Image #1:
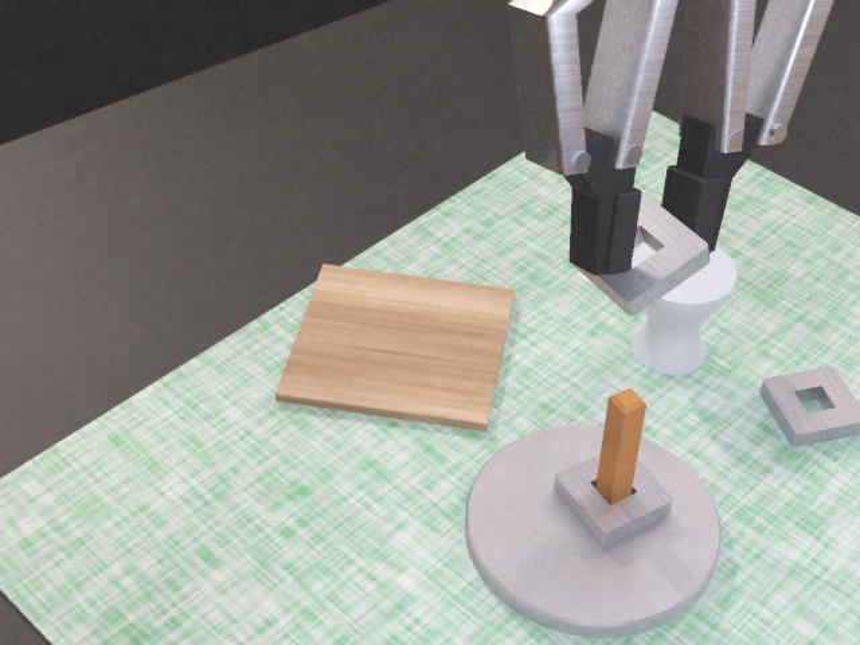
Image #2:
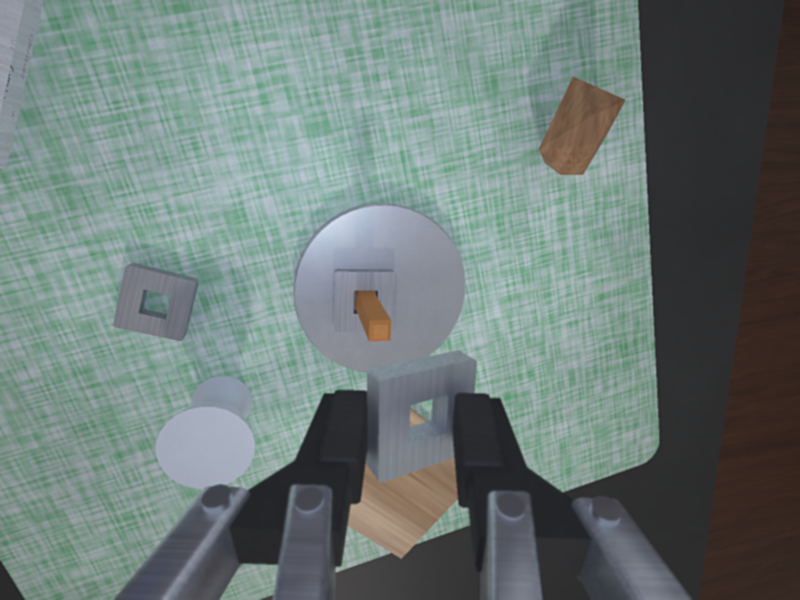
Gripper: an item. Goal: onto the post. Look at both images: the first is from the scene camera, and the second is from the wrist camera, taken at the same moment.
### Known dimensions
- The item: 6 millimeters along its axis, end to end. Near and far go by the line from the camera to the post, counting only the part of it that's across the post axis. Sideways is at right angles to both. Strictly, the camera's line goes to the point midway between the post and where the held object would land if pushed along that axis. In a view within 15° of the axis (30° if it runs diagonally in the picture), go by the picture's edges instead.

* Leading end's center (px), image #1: (640, 262)
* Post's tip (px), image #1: (628, 397)
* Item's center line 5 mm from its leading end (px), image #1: (637, 249)
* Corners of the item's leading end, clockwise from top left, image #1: (570, 263), (648, 209), (712, 262), (632, 319)
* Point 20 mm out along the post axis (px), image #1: (636, 342)
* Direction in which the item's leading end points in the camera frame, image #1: [0.26, 0.61, 0.75]
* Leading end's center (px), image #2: (414, 406)
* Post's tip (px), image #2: (380, 332)
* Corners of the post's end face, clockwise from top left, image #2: (373, 325), (388, 324), (387, 338), (373, 339)
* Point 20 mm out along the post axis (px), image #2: (392, 355)
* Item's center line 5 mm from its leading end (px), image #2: (426, 417)
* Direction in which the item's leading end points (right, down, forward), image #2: [-0.49, -0.27, 0.83]
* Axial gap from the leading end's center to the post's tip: 44.6 mm
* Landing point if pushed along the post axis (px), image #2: (381, 339)
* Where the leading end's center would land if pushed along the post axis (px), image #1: (620, 392)

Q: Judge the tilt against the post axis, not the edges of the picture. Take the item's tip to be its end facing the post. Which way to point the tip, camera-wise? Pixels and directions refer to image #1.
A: Toward the camera.

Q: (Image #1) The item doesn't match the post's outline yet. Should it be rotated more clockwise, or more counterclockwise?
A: It should be rotated more clockwise.

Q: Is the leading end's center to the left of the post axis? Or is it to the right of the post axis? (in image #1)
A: Left

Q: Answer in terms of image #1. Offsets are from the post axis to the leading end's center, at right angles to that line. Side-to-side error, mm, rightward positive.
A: -2.2 mm

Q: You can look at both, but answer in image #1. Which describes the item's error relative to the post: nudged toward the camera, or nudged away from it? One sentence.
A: It's nudged away from the camera.

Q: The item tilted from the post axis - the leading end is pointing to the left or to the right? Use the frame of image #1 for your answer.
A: Right

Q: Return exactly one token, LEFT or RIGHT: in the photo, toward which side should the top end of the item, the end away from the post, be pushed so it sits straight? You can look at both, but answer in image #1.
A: RIGHT

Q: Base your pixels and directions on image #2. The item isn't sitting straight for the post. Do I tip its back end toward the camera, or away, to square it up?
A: Toward

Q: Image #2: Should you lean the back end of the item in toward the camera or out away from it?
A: toward
